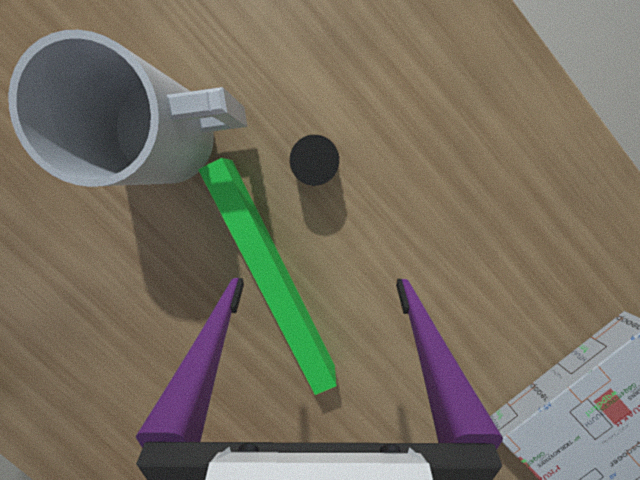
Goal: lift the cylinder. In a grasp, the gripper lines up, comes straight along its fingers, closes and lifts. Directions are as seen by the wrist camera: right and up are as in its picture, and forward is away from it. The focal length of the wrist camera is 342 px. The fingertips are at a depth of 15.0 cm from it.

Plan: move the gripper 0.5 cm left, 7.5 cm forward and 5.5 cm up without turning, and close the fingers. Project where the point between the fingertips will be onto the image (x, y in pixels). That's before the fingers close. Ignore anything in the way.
(312, 184)

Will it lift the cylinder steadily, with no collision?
No

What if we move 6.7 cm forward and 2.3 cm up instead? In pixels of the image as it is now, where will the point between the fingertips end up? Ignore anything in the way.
(320, 232)

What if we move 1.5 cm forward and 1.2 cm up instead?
(320, 253)

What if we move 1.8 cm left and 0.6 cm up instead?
(278, 267)

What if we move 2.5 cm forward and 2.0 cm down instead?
(320, 314)

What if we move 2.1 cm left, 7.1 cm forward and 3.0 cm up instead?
(288, 221)

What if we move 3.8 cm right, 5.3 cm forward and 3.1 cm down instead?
(384, 323)

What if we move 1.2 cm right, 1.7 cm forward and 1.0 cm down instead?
(345, 297)

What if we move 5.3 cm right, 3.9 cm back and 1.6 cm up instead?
(483, 245)
